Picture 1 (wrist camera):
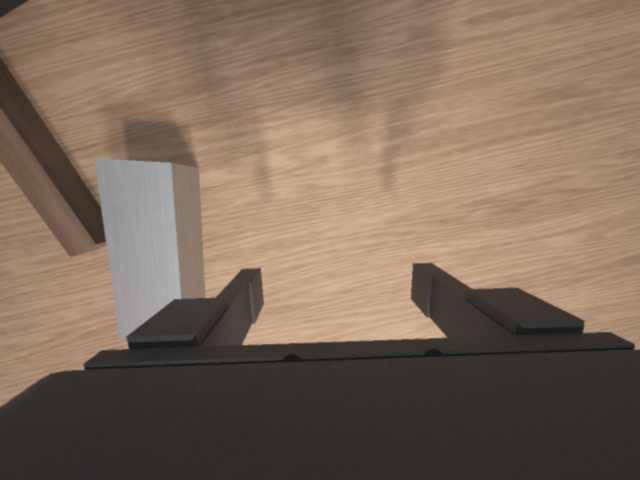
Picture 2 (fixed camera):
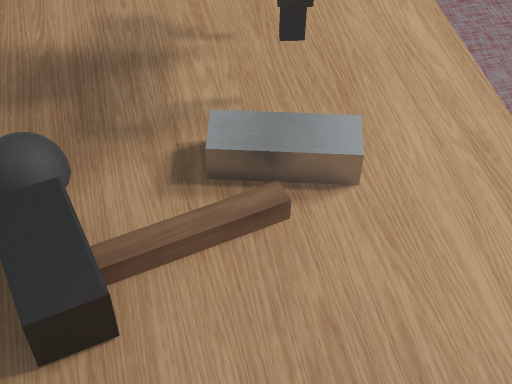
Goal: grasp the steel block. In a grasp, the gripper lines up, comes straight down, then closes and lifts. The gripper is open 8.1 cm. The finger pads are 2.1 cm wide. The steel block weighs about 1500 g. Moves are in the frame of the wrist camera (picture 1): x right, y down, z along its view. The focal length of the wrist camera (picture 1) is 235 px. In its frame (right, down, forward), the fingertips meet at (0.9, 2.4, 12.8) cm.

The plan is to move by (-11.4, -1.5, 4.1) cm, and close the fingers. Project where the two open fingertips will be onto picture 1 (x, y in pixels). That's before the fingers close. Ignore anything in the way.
(117, 253) and (230, 250)

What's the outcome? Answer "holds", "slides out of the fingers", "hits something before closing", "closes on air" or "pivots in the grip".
holds

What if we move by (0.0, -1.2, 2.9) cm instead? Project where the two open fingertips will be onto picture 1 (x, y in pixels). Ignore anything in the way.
(273, 259) and (394, 255)

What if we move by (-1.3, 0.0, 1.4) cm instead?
(245, 281) and (380, 277)
